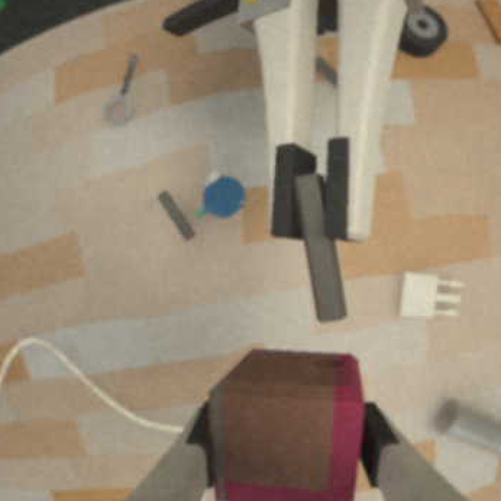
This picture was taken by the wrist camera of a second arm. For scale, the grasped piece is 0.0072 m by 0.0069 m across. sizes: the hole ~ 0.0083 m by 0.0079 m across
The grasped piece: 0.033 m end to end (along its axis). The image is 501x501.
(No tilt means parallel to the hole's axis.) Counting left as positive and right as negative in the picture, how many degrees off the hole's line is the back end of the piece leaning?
11°

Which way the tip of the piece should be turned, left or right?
It should be turned to the left.
